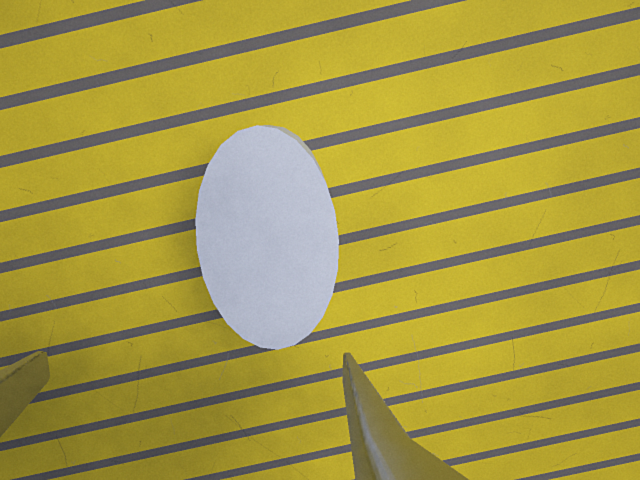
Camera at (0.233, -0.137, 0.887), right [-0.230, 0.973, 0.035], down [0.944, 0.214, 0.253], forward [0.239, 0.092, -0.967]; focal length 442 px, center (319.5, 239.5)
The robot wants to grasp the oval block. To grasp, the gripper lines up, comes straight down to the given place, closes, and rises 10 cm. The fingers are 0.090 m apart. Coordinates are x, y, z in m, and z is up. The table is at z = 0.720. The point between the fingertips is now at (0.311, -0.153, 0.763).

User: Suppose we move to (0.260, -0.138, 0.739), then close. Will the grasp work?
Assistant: Yes

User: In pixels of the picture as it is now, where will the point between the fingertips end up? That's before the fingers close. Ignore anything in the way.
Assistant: (281, 203)
